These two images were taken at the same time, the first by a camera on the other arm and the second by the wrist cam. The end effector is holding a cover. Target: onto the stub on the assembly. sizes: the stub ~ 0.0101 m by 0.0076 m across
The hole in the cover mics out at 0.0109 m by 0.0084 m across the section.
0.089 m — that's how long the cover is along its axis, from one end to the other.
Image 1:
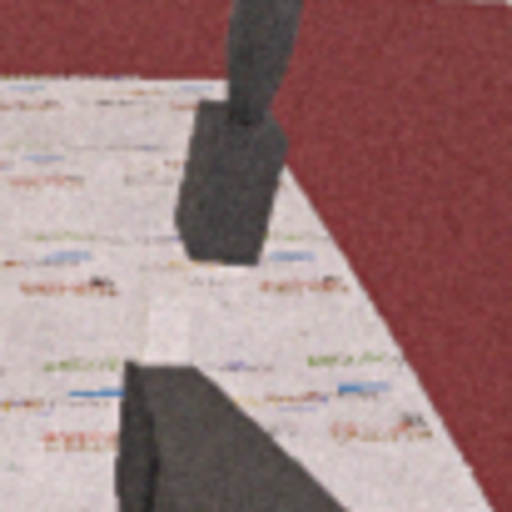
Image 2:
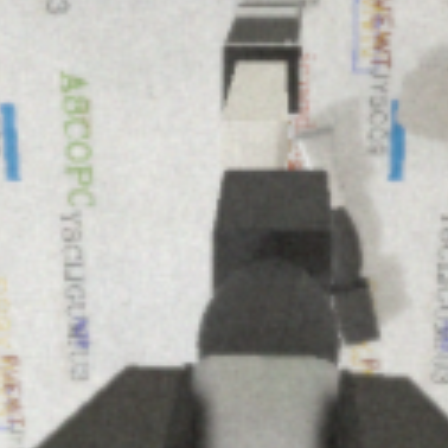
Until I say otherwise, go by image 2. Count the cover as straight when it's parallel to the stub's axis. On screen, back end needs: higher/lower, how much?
Higher, 6°

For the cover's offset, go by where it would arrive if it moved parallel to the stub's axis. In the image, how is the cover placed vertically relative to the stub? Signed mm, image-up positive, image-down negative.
-8.7 mm

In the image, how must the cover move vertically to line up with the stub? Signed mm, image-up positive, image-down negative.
+8.7 mm

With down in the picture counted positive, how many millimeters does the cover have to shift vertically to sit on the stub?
-8.7 mm

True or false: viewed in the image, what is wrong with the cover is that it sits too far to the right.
True

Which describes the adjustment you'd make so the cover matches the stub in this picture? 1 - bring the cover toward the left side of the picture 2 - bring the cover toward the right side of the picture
1
